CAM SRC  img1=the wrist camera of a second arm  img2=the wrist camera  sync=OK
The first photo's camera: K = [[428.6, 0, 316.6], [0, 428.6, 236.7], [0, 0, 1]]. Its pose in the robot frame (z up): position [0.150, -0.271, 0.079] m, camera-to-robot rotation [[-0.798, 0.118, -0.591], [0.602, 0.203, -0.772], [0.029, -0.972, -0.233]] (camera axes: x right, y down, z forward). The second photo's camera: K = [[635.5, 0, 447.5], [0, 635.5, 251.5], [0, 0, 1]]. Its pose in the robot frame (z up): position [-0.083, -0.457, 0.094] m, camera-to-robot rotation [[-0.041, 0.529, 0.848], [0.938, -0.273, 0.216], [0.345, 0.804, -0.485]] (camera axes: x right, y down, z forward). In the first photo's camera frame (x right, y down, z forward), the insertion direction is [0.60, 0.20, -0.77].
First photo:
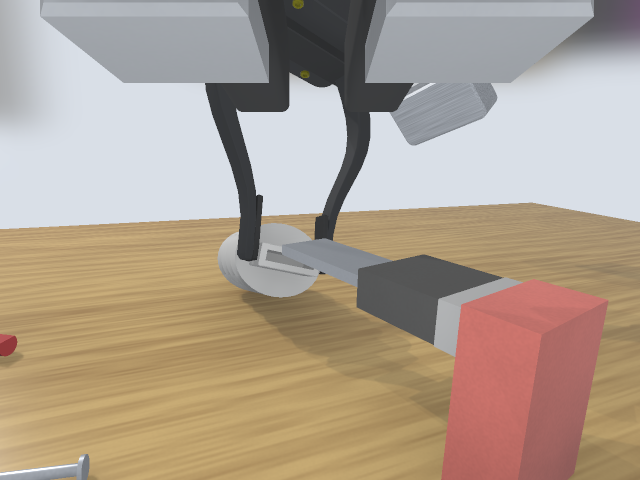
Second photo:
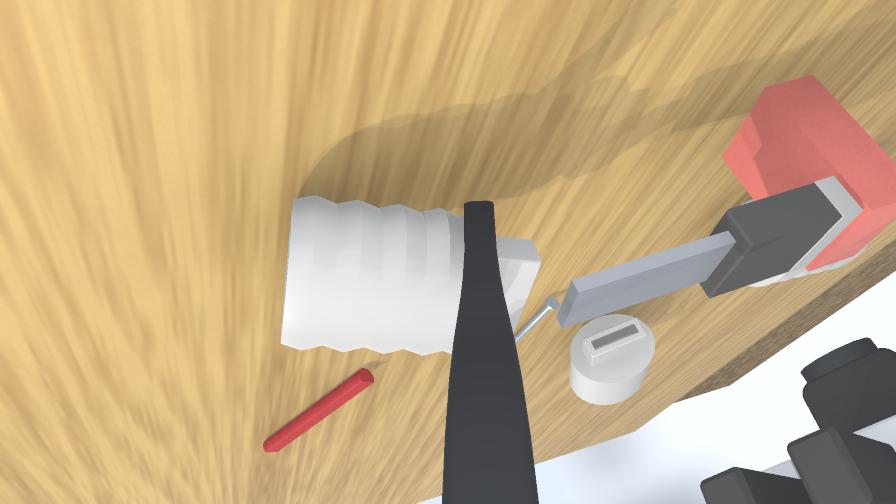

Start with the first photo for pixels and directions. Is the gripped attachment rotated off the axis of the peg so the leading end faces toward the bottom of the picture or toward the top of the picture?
up

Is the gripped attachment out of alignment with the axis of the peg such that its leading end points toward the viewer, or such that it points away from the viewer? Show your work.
Leading end at (291, 260)
50 mm back along its center line: (257, 260)
If it were straight, that would be at (234, 235)
The difference has a component of 27.8 px away from the viewer
At about 1.74 px/mm, that's 27.8 / 1.74 = 16.0 mm
Its back end leans asin(16.0 / 50) = 19° that way, so its leading end points toward the viewer
So: toward

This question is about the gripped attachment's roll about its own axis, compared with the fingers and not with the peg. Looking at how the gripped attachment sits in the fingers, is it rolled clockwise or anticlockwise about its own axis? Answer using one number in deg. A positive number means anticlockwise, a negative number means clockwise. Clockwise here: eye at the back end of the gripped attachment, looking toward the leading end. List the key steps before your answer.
Across its leading end, its midline runs from (288, 271) to (293, 248)
Square in the fingers, that would run from (289, 271) to (292, 248)
So it's rolled about 2° anticlockwise
So: 2

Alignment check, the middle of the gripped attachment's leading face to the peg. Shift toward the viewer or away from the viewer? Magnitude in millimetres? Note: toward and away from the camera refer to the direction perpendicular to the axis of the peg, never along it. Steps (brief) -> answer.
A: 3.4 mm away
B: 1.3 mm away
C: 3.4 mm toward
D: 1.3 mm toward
The first photo: leading end at (291, 260), peg at (304, 246)
The second photo: leading end at (522, 289), peg at (566, 305)
Let g be the gap along the axis, d the offset away from the first photo's camera, and s the offset downward in the first photo
s ≈ 6.9 mm
In the first photo it looks 3.0 mm out along the axis: 0.62 g - 0.78 d + 0.03 s = 3.0
In the second photo it looks 9.2 mm out along the axis: 0.93 g - 0.24 d + 0.27 s = 9.2
Solving: g = 8.8 mm, d = 3.4 mm
So: C

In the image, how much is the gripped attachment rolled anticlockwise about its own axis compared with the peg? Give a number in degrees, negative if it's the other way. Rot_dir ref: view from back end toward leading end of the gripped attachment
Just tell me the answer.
18
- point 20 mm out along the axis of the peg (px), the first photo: (276, 235)
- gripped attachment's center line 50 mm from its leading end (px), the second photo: (322, 275)
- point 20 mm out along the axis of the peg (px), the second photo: (493, 329)
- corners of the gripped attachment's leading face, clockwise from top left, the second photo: (532, 238), (542, 262), (512, 338), (504, 313)
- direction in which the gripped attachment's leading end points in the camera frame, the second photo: [0.96, 0.08, 0.25]
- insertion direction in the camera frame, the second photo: [0.94, -0.27, 0.22]
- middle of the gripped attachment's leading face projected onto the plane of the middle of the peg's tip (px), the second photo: (553, 280)
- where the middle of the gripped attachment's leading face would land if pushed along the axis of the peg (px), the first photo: (303, 265)

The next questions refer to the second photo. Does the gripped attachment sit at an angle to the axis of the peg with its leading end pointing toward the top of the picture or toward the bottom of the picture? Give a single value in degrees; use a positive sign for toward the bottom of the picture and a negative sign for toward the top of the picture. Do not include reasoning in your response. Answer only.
20
